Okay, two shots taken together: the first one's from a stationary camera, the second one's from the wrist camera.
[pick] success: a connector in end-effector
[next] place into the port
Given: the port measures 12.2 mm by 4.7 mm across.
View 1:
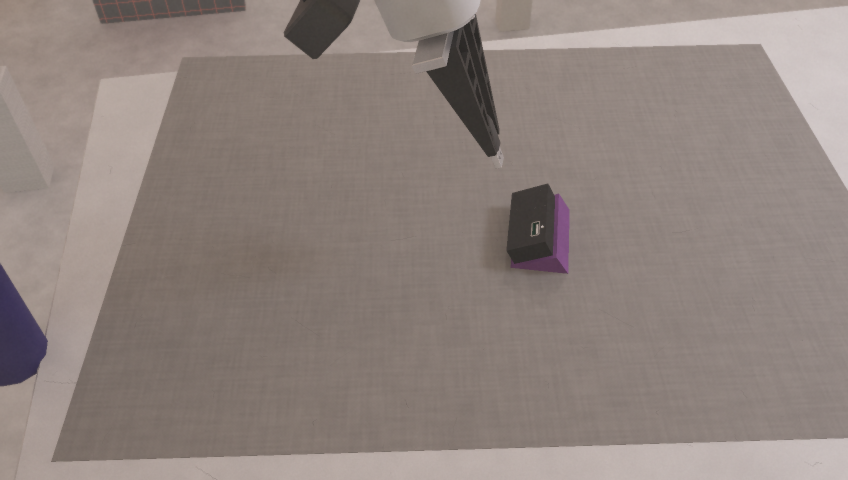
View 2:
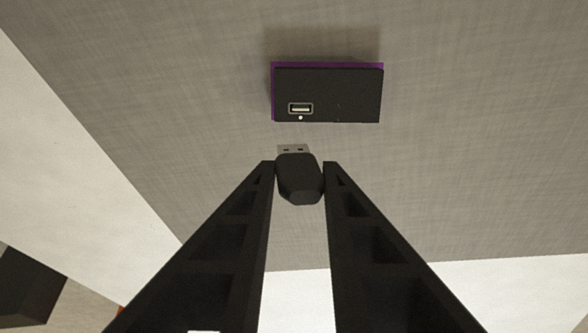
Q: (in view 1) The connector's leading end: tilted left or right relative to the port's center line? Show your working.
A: Leading end at [499, 163]
10 mm back along its center line: [495, 150]
If it were straight, that would be at [493, 152]
The difference has a component of 2.0 px right
At about 1.56 px/mm, that's 2.0 / 1.56 = 1.3 mm
Its tail end leans asin(1.3 / 10) = 7° that way, so its leading end points left
Final answer: Left
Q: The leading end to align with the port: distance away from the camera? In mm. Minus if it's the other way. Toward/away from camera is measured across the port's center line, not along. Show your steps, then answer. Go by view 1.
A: Leading end at [499, 163], port at [535, 228]
Gap along the axis ≈ 67.9 mm
Pushed straight in, it lands at [537, 231]
Its miss has a component of 3.6 px closer to the camera
Scale that way ≈ 0.93 px/mm
Offset = 3.6 / 0.93 = 3.9 mm
Final answer: 3.9
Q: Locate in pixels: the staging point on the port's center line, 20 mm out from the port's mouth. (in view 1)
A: [524, 209]
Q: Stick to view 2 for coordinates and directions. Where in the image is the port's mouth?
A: [300, 108]
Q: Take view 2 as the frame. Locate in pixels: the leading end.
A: [291, 149]
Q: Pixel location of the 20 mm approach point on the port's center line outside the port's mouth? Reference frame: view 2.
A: [300, 116]
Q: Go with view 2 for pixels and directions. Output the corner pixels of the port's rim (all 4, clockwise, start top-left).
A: [289, 104], [311, 104], [311, 112], [289, 112]
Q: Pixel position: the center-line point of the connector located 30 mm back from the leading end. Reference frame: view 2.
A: [302, 187]
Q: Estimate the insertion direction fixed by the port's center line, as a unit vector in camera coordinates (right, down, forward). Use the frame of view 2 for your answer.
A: [0.02, -0.36, 0.93]
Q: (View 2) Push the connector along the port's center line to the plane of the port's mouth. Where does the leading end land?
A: [294, 111]
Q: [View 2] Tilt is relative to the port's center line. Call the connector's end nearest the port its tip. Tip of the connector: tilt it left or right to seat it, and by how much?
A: Right by 8°
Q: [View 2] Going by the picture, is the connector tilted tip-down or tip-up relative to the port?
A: tip-up
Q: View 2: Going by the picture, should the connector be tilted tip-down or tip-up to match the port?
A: tip-down
